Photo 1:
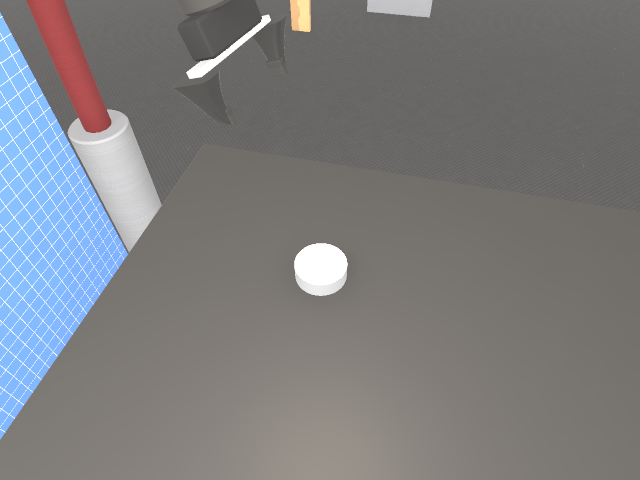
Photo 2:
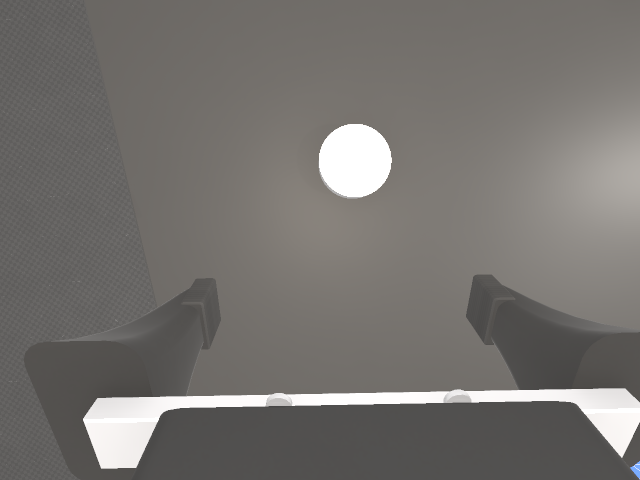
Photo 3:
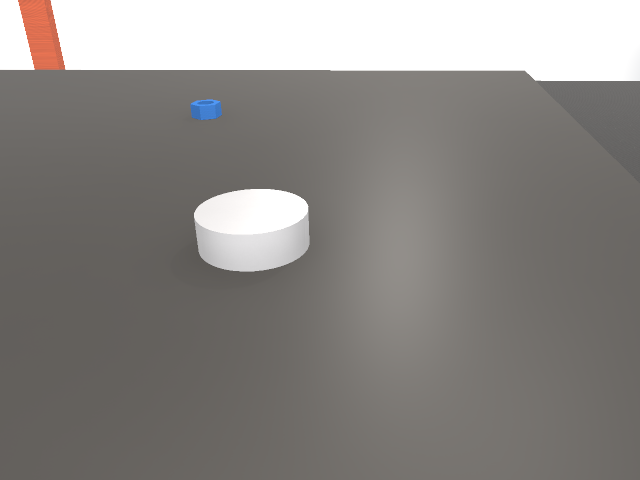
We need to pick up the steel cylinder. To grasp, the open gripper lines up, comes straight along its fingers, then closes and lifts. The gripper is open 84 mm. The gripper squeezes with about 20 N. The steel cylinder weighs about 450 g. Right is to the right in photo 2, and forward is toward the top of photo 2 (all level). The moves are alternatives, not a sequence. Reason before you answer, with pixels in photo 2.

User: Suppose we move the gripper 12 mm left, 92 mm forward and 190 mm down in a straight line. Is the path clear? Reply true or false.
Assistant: Path of the gripper's tip: [344, 298] to [311, 143]
Height above the table: 198 mm to 8 mm
After 195 mm, a finger hits the steel cylinder at [369, 157].
Answer: false

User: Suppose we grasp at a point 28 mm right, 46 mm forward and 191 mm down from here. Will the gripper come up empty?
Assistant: Open fingertips: [309, 197] and [405, 196]
Their height above the table: 7 mm
Way in: clear.
The fingers overlap it by 13 mm from their tips.
They meet a corner or a slope.
That's too steep for friction to hold.
Answer: Yes.

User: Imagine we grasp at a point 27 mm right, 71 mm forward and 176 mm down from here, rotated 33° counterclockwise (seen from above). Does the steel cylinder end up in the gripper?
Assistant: Open fingertips: [316, 194] and [401, 137]
Their height above the table: 22 mm
Way in: clear.
The fingers overlap it by 1 mm from their tips.
They meet a corner or a slope.
That's too steep for friction to hold.
Answer: No.

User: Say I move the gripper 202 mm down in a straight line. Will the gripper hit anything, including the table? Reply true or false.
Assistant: Path of the gripper's tip: [344, 298] to [325, 249]
Height above the table: 198 mm to -4 mm
After 196 mm, a finger hits the table at [272, 258].
Answer: true

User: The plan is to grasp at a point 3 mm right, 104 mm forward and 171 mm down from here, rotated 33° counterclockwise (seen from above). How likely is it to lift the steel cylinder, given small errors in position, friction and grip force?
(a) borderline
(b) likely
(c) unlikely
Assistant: Open fingertips: [287, 152] and [373, 93]
Their height above the table: 28 mm
Way in: clear.
Between the pads: nothing. They close 14 mm to the side of it.
Answer: c
